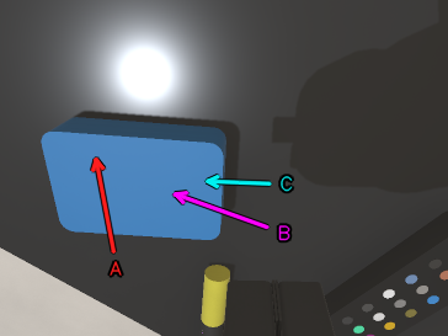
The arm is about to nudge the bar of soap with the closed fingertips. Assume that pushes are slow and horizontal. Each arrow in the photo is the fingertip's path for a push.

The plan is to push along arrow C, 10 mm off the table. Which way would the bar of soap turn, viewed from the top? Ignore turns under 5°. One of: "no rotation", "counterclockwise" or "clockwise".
no rotation
